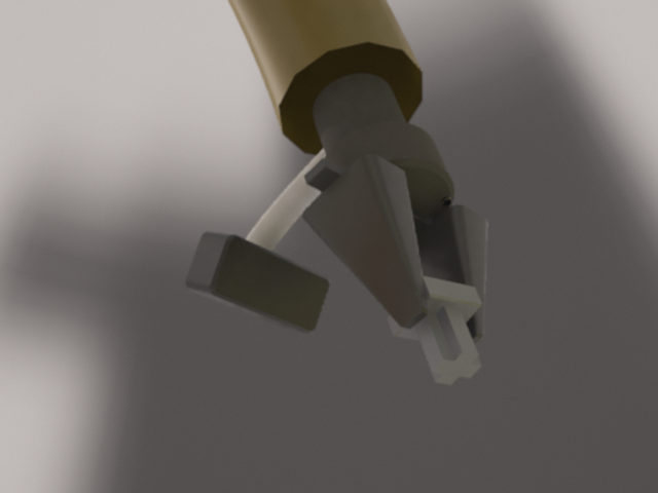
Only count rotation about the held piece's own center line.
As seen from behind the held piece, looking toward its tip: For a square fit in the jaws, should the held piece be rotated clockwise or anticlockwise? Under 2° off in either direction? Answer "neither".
anticlockwise

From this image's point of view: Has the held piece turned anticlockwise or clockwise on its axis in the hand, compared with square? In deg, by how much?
14° anticlockwise
